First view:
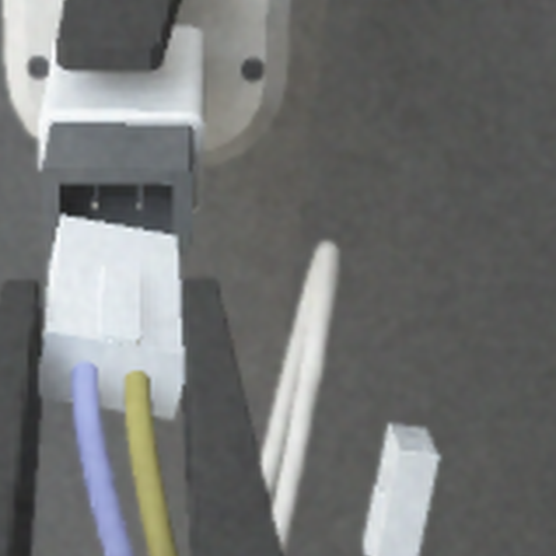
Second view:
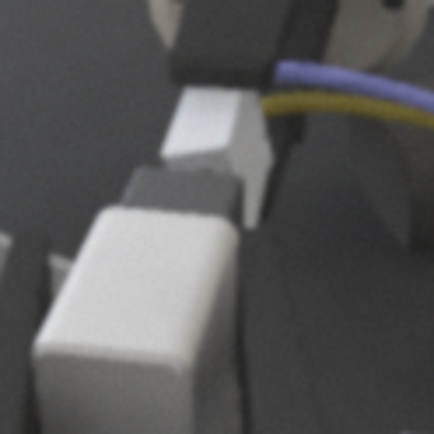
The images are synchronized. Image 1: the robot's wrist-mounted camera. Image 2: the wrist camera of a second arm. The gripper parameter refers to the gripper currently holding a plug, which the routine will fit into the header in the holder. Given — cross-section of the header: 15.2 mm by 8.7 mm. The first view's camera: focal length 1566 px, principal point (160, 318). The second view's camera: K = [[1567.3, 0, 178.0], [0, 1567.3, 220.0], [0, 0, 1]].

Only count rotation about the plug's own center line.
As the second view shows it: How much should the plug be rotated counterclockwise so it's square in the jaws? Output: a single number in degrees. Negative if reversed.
-13
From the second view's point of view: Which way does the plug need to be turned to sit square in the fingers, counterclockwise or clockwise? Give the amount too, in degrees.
clockwise, 13°
